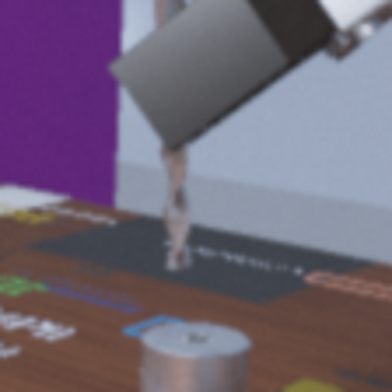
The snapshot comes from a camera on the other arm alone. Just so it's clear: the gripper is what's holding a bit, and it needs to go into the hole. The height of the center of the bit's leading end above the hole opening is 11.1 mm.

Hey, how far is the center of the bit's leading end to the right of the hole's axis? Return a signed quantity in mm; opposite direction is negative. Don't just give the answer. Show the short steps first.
Bottom at [178, 265], hole at [196, 338]
Gap along the axis ≈ 11.1 mm
Pushed straight in, it lands at [174, 320]
Its miss has a component of 22.2 px to the left
Scale that way ≈ 5.3 px/mm
Offset = 22.2 / 5.3 = 4.2 mm
=> -4.2
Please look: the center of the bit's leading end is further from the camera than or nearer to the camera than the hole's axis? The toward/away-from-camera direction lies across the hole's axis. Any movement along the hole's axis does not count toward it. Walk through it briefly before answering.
Bottom at [178, 265], hole at [196, 338]
Gap along the axis ≈ 11.1 mm
Pushed straight in, it lands at [174, 320]
Its miss has a component of 16.1 px further from the camera
Scale that way ≈ 1.57 px/mm
Offset = 16.1 / 1.57 = 10.3 mm
=> further
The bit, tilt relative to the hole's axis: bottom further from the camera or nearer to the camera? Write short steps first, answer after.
If it were straight, the bit would be seen about 75° from end-on
It's seen about 55° from end-on
Its top leans 75 - 55 = 20° nearer to the camera, so its bottom points further from the camera
=> further
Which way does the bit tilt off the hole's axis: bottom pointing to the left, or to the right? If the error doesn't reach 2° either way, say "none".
right
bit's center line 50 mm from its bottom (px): [170, 19]
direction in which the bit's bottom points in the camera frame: [0.10, 0.77, 0.63]
